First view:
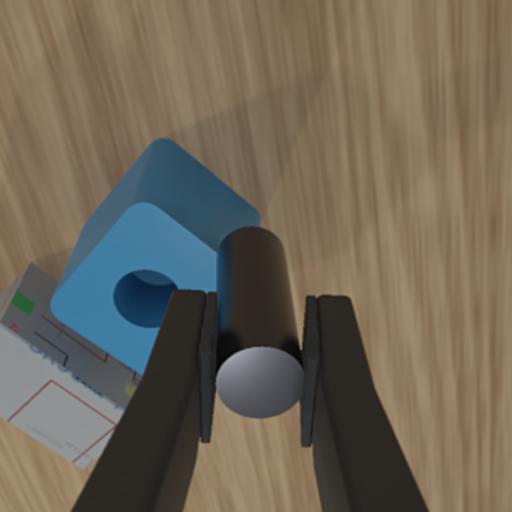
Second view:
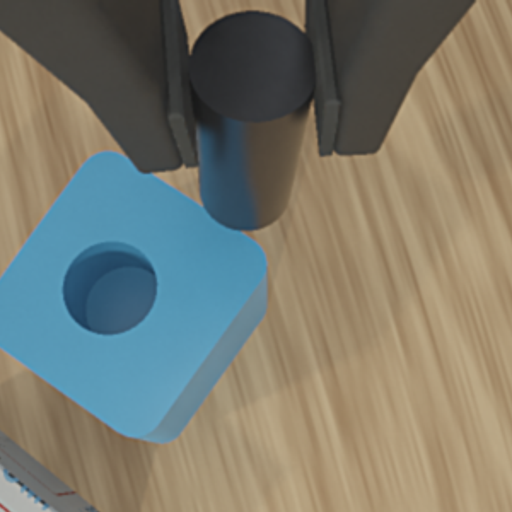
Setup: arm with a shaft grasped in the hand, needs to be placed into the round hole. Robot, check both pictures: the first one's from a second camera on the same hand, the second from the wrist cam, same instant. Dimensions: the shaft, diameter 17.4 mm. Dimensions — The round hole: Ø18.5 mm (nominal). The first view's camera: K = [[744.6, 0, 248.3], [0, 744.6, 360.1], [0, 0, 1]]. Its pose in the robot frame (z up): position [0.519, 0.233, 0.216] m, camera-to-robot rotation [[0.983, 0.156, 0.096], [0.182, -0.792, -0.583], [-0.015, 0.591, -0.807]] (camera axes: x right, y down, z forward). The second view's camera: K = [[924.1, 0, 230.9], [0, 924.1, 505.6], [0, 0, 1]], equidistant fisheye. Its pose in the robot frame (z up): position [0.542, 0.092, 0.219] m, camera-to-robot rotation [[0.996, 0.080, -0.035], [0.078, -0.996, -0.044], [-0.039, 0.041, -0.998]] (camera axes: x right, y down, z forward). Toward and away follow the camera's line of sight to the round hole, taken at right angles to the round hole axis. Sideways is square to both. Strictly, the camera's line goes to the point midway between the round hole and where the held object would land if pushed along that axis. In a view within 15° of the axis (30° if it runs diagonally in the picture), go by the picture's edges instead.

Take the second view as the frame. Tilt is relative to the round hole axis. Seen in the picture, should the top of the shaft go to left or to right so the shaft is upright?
left
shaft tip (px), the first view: (251, 257)
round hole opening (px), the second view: (109, 287)
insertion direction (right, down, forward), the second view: [0.04, -0.04, 1.00]
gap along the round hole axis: 4.4 mm

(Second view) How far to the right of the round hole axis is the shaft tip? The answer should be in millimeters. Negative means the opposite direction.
30.9

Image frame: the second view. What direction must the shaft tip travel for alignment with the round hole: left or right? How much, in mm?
30.9 mm left

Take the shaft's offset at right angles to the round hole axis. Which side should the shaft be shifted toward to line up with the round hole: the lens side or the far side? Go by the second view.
the lens side

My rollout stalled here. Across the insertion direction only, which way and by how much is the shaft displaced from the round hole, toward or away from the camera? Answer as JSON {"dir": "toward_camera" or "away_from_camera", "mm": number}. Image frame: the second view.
{"dir": "away_from_camera", "mm": 7.4}
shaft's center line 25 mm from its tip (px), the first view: (255, 309)
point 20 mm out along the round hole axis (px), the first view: (137, 342)
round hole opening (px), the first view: (147, 299)
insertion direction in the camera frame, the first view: [0.01, -0.59, 0.81]

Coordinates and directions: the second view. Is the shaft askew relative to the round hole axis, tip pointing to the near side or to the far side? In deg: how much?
0°

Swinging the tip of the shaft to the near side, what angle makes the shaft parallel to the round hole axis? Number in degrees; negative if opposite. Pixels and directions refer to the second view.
0
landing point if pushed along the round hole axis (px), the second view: (245, 194)
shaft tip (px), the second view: (245, 187)
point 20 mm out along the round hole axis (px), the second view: (89, 265)
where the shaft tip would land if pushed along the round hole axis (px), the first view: (251, 249)

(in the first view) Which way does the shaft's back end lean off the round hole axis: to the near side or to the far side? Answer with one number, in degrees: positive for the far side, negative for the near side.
-2

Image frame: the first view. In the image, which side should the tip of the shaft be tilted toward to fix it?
Right

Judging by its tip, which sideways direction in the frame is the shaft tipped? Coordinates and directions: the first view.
Left
